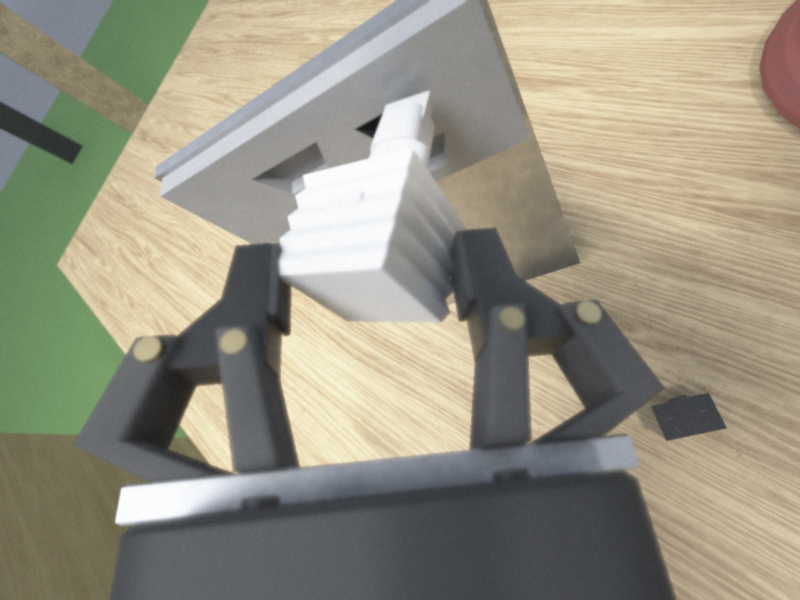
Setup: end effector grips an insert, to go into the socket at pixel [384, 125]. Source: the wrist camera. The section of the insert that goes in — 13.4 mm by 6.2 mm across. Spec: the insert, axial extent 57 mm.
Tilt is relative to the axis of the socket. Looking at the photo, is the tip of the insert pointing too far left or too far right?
It's pointing too far right.
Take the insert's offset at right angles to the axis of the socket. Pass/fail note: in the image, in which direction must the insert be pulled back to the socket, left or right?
Left
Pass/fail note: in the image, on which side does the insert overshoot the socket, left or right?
Right
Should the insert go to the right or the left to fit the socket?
It should go to the left.
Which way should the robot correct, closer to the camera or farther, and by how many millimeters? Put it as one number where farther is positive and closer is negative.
+6.7 mm
